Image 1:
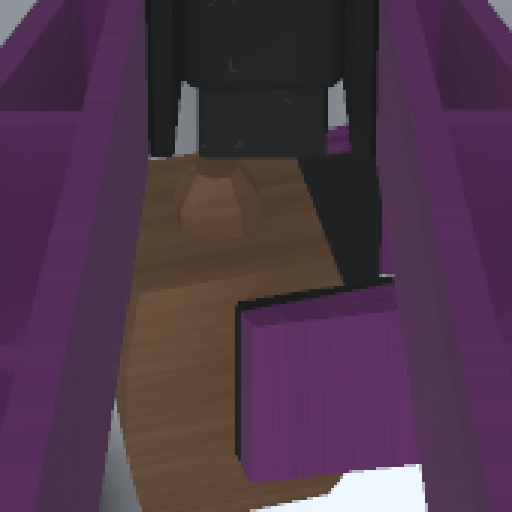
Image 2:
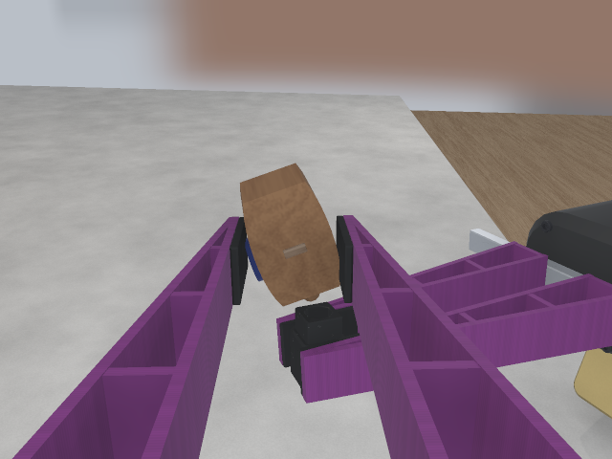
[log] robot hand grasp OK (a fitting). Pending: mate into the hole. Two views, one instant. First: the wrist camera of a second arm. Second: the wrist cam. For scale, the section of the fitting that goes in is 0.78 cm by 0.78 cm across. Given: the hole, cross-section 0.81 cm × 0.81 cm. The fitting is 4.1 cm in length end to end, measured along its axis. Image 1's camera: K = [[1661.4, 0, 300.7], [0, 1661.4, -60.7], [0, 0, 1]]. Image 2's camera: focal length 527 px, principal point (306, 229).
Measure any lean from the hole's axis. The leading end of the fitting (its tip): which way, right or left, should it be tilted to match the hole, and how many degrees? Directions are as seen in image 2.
Left, 17°
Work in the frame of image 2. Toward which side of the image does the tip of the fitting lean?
Right
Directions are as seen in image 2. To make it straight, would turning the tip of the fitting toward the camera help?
Yes
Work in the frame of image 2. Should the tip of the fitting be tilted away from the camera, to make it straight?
No
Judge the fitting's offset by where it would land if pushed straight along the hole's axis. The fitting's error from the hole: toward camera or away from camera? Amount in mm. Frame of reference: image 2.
Away from camera, 4.0 mm.
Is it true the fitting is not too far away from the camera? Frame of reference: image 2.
No
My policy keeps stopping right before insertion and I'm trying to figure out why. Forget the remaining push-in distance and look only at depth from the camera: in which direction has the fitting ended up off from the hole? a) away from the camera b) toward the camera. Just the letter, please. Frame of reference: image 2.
a
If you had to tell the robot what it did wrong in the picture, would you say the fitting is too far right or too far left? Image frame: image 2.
I'd say it's too far left.
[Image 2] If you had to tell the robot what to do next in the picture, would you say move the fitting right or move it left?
I'd say move it right.
